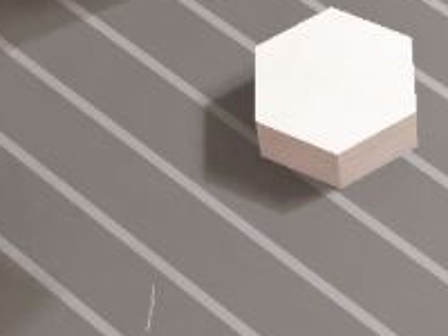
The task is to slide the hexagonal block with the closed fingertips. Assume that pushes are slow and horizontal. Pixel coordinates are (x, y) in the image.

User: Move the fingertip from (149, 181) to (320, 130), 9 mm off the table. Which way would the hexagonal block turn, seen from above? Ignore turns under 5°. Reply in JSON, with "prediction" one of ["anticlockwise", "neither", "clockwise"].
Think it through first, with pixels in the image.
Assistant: In the image, it goes mostly right.
The center of mass is at (336, 96).
The push's line passes below the center of mass.
Pushing right, below the center of mass, turns it counterclockwise.
Answer: {"prediction": "anticlockwise"}
